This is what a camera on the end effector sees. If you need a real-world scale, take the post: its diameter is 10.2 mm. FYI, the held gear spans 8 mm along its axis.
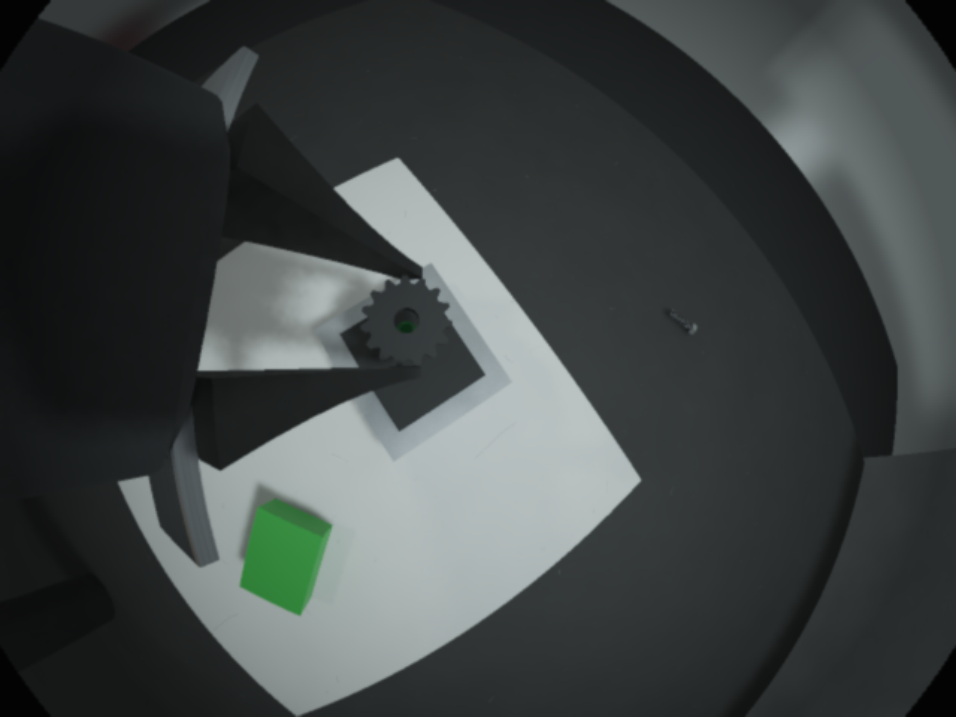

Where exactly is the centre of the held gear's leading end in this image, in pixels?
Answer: [406, 322]

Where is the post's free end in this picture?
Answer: [406, 330]

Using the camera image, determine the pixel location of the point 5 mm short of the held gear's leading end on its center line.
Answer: [406, 321]

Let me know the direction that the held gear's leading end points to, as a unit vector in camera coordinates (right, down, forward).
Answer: [-0.21, 0.00, 0.98]

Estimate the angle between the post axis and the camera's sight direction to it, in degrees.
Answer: 16 degrees

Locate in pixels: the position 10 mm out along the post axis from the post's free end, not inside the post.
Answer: [406, 323]

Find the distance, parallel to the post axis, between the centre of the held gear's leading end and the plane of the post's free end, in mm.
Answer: 11.6 mm

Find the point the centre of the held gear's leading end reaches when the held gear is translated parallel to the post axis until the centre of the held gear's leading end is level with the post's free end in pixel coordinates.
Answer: [406, 330]

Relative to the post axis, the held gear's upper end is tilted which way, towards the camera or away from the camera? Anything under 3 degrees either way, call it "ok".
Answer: Towards

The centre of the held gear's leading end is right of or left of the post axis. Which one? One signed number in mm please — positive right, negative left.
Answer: 0.0

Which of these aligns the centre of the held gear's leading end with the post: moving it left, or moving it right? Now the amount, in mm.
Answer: 0.0 mm
